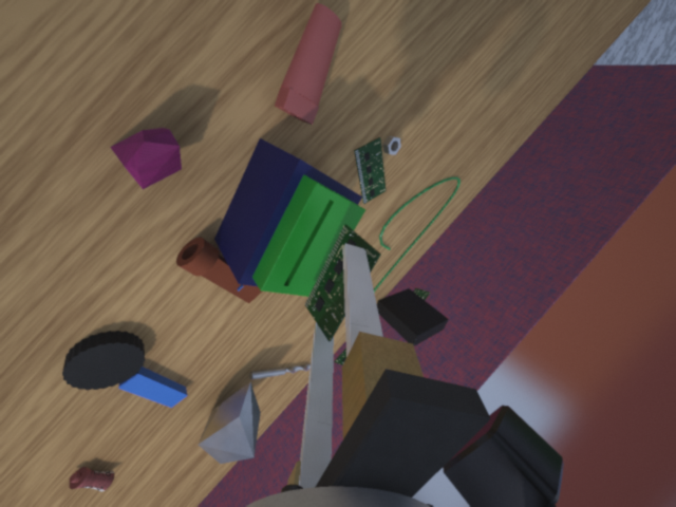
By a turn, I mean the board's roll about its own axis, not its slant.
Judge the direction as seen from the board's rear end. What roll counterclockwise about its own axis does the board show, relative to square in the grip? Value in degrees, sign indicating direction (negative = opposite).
-9
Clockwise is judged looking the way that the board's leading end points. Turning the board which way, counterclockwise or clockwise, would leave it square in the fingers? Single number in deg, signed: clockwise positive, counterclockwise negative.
-9
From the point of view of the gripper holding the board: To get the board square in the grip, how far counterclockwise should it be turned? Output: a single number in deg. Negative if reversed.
9
